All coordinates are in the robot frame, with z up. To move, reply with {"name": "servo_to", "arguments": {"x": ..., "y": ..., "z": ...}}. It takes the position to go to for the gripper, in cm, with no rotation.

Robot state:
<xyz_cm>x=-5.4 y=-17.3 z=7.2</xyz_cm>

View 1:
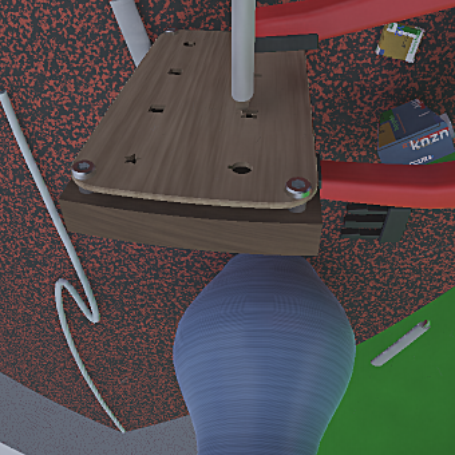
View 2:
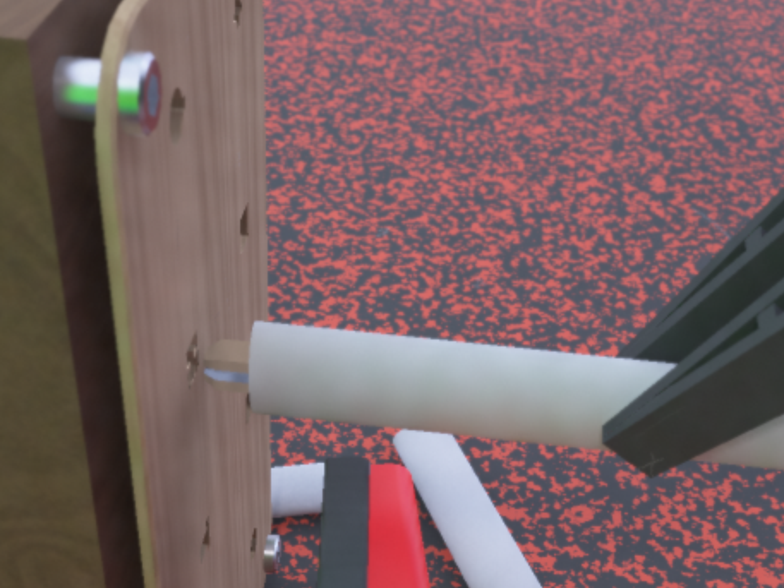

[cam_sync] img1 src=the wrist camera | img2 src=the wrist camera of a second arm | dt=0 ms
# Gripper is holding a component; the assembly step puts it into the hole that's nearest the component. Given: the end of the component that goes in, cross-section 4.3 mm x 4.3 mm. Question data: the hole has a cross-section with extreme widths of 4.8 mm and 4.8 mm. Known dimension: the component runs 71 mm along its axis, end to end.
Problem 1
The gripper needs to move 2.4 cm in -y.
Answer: {"name": "servo_to", "arguments": {"x": -5.4, "y": -19.7, "z": 7.2}}
